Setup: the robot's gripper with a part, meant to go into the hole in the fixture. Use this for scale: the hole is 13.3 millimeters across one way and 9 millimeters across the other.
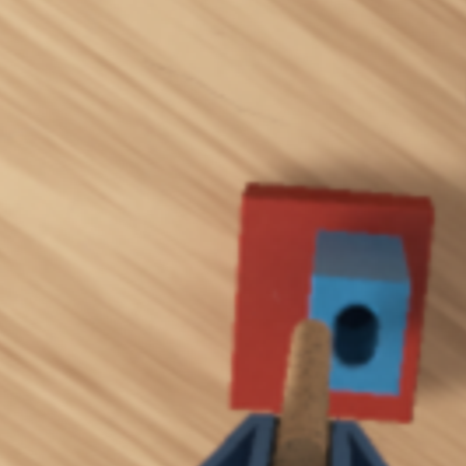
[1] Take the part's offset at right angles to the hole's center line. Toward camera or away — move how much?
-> 1.3 mm away from the camera.
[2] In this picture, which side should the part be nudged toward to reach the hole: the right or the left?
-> It should be nudged toward the right.
